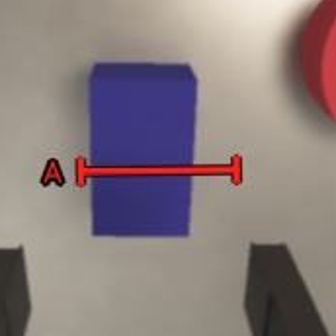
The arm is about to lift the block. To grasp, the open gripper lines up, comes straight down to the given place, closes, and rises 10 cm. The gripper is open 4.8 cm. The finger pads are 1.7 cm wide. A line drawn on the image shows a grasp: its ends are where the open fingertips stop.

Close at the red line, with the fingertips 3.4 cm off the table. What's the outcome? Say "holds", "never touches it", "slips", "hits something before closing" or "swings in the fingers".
never touches it
